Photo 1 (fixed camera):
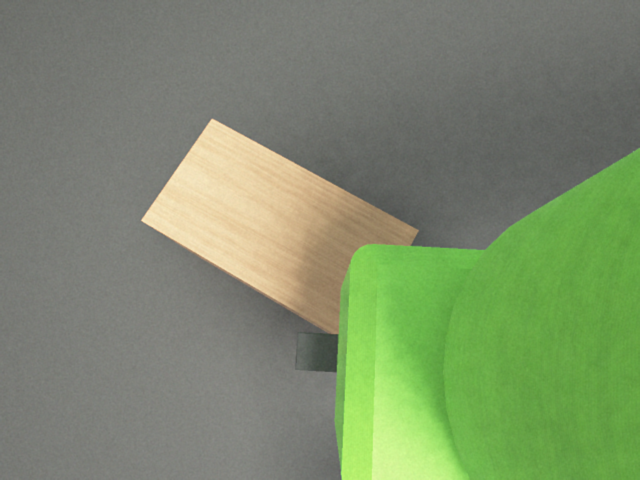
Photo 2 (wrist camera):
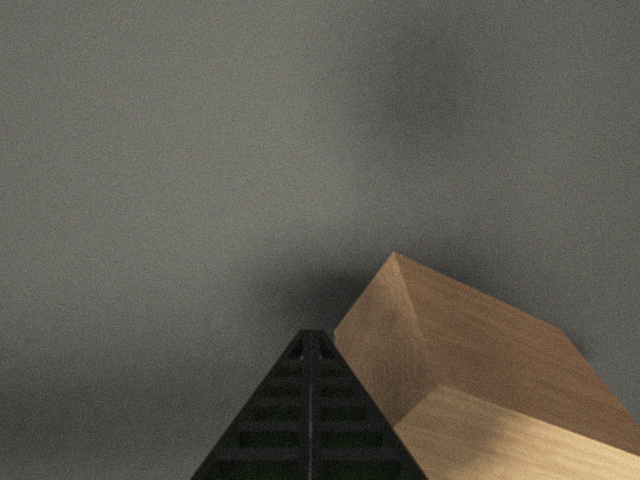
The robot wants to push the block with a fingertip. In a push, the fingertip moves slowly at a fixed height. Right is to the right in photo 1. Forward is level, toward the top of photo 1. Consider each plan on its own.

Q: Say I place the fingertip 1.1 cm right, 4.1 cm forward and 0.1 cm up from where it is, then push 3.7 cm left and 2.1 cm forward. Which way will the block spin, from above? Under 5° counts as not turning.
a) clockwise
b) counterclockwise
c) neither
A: b

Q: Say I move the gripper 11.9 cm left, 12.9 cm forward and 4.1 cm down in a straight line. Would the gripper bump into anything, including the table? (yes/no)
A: yes

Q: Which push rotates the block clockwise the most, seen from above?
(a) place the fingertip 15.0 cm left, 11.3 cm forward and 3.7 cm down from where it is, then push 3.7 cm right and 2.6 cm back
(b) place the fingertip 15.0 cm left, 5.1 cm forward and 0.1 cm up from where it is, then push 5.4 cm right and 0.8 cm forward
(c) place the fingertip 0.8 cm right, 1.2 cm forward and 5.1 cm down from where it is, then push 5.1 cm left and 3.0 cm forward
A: (b)
